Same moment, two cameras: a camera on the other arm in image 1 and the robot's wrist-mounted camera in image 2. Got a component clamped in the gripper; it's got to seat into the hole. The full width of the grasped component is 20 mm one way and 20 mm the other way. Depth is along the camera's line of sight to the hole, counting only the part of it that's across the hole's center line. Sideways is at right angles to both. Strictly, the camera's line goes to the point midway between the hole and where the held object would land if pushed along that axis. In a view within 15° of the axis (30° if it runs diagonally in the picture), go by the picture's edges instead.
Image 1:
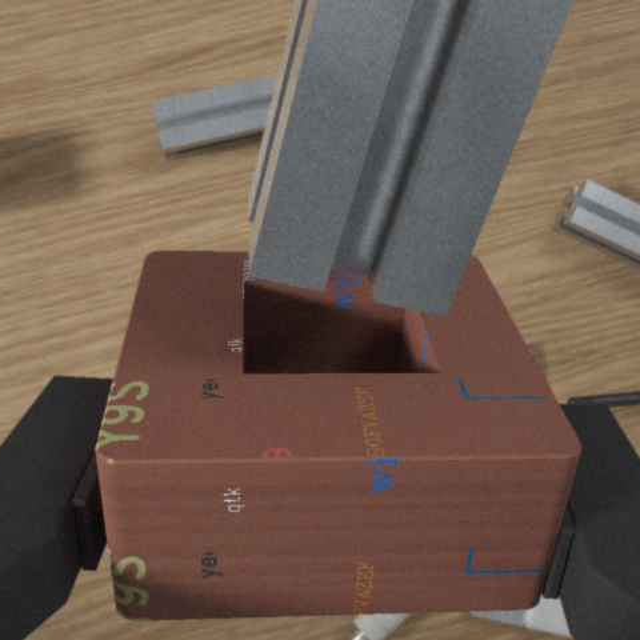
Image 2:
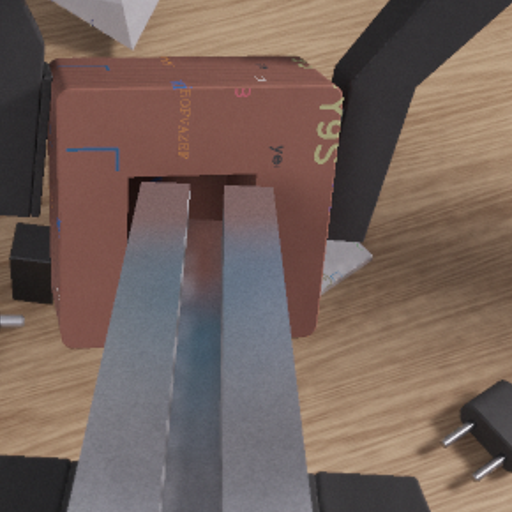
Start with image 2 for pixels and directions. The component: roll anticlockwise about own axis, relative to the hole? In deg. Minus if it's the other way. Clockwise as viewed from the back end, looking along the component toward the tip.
0
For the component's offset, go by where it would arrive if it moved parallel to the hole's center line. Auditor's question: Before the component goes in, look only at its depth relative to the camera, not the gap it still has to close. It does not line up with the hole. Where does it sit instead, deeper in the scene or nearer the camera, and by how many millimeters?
Nearer the camera, 2 mm
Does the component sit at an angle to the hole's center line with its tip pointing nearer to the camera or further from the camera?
Further
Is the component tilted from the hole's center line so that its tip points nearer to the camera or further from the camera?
Further
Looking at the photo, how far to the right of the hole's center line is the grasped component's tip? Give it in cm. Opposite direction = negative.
0.1
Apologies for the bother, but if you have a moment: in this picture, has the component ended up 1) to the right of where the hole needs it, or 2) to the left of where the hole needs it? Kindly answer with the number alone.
1
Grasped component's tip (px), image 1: (340, 251)
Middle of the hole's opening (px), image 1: (334, 323)
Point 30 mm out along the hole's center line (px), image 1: (350, 55)
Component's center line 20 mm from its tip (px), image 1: (398, 65)
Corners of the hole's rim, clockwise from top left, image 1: (243, 281), (408, 282), (441, 373), (242, 373)
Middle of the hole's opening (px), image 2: (190, 237)
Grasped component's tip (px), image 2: (203, 246)
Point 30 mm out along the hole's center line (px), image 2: (230, 314)
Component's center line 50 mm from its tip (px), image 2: (196, 401)
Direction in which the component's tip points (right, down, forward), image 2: [0.06, -0.50, 0.86]
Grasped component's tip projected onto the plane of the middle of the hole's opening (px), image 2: (191, 223)
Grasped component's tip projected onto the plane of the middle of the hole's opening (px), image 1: (335, 333)
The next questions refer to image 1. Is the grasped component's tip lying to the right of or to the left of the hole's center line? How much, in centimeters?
0.0 cm
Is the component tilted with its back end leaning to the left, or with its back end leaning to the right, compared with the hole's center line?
Right
